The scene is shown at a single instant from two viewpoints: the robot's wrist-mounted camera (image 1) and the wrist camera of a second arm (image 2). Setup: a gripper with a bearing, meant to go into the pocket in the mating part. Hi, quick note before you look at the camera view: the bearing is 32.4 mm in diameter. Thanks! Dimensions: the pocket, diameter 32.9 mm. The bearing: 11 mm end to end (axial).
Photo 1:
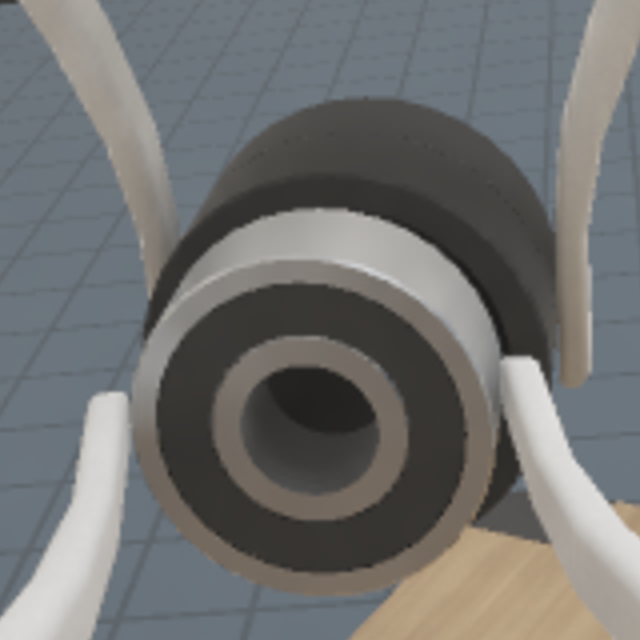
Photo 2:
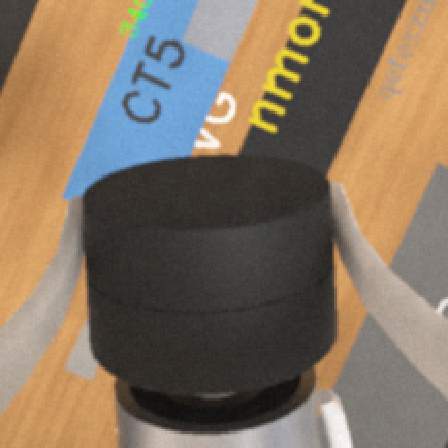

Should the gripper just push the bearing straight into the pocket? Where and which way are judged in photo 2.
No. Shift the bearing 2.6 mm away from the camera. Then push it straight in.

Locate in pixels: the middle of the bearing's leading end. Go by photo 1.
x=329, y=373

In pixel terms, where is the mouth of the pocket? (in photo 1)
x=343, y=370

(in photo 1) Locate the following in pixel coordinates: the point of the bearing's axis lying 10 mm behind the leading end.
x=311, y=424

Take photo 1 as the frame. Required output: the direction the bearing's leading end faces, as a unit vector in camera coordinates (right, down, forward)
[0.14, -0.21, 0.97]

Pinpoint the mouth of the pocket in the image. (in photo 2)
x=213, y=332

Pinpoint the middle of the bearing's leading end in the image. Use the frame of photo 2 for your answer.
x=215, y=377

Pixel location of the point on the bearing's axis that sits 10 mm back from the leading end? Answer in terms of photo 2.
x=218, y=438

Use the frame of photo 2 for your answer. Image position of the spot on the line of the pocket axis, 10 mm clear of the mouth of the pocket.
x=216, y=392

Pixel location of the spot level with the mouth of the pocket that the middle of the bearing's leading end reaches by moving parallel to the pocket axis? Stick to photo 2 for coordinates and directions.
x=213, y=339

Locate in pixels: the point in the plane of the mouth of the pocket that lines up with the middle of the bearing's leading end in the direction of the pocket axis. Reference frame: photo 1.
x=339, y=344

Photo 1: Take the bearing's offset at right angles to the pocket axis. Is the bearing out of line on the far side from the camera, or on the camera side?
On the camera side, 2.4 mm.
